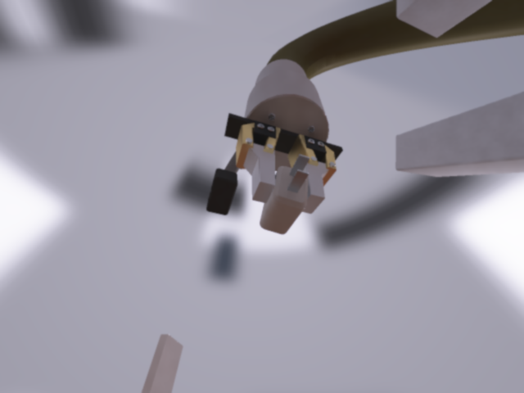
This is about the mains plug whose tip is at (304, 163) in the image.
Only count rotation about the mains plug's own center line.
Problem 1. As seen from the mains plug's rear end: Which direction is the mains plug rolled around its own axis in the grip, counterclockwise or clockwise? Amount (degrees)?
7° counterclockwise
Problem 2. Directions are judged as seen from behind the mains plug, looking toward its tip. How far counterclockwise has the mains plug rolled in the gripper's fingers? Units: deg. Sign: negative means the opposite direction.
7
